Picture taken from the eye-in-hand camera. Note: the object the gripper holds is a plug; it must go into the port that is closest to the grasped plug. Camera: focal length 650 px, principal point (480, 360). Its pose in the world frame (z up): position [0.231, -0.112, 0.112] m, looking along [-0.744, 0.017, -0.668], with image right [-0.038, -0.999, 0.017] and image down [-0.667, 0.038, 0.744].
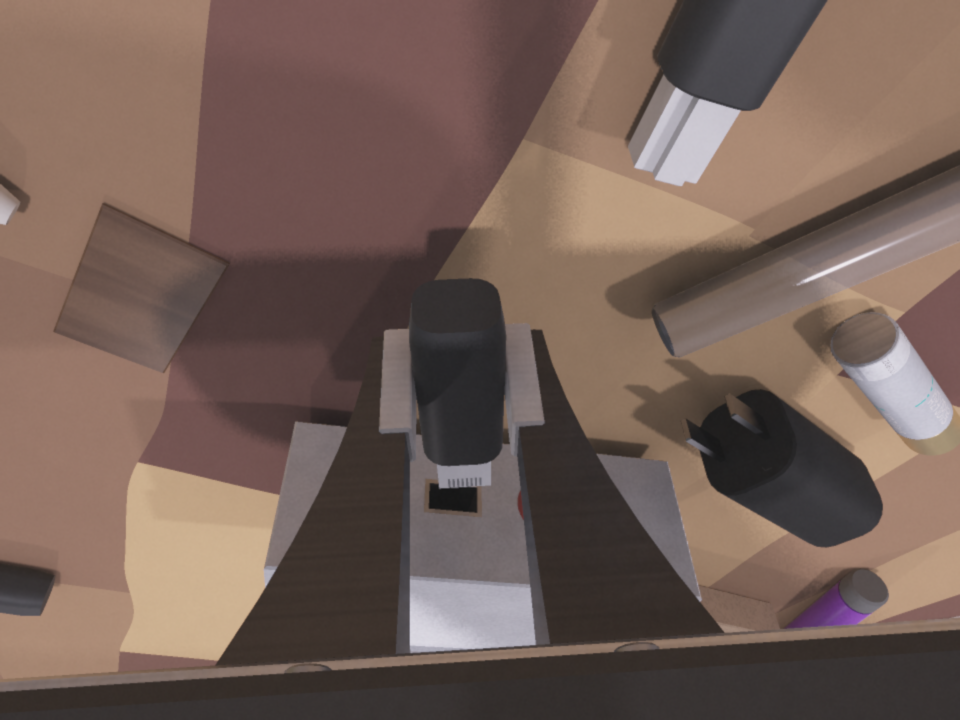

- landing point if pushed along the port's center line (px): (452, 508)
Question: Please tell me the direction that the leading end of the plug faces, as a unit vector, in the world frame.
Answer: [-1.00, 0.03, -0.01]
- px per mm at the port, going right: 4.0
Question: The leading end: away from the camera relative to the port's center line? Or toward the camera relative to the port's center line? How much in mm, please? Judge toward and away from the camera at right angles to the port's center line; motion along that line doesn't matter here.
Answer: toward, 3 mm
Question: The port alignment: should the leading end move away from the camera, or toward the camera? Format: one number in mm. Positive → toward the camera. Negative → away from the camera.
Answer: -3
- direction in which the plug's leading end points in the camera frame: [0.01, 0.66, 0.75]
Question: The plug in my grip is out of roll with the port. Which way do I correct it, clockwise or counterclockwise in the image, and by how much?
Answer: Clockwise, by 2.5°.
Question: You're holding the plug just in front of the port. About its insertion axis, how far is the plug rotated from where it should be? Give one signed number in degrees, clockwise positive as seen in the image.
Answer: -2.5°
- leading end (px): (464, 474)
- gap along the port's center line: 16 mm
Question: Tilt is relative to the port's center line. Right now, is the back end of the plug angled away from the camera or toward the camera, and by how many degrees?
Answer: Toward the camera, 4.4 degrees
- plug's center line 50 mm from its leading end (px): (456, 321)
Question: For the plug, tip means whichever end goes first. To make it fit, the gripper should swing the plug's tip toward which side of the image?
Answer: Left
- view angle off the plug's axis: 31.1°
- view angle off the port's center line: 31.3°
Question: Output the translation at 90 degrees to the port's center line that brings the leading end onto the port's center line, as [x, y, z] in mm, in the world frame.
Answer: [0.0, -0.2, -3.0]
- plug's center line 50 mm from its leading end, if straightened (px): (518, 322)
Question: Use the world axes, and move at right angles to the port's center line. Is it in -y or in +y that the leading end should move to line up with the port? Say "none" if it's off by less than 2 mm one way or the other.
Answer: none
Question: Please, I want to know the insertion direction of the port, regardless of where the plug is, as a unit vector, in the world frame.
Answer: [-0.97, 0.24, 0.00]
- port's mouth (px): (453, 497)
